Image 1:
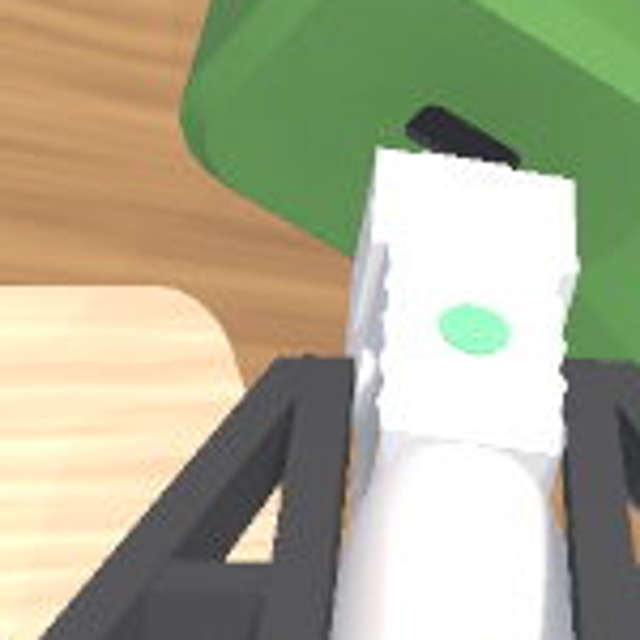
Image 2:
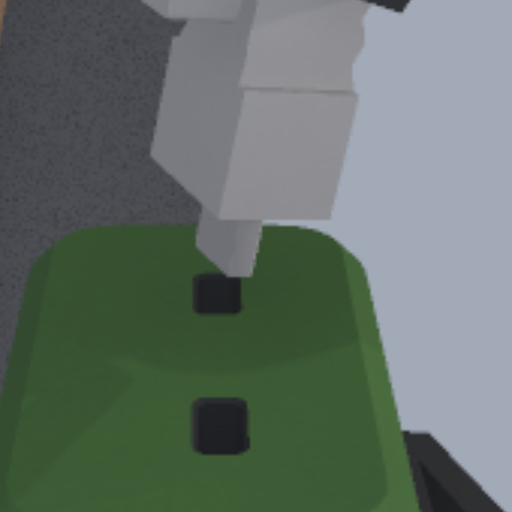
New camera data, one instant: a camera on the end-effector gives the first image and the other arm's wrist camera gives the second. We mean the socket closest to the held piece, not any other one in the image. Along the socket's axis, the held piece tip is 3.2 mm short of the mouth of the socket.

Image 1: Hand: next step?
Swing the held piece's back end 4 degrees left and 10 degrees to the far side, pivoting on its tip. Roll it 25 degrees clockwise, as seen from its back end. Then push it straight in.
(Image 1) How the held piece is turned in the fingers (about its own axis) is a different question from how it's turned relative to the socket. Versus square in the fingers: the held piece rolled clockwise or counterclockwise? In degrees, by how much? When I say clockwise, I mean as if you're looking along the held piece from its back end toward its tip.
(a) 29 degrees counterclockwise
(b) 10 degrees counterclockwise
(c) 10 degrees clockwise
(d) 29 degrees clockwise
c
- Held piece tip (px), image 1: (462,171)
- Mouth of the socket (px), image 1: (462,145)
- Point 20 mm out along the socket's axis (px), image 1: (431,346)
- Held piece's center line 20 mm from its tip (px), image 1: (459,342)
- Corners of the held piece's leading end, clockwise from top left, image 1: (417,149), (513,165), (506,193), (411,177)
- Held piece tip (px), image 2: (222,260)
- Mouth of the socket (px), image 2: (216,293)
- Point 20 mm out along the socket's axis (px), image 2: (218,72)
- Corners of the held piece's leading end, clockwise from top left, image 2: (193,243), (217,243), (253,277), (227,277)
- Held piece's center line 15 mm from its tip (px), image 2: (257,96)
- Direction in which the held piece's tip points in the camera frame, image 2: [-0.19, 0.91, 0.36]
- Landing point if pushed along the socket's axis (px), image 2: (222,293)
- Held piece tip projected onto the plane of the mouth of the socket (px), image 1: (466,142)
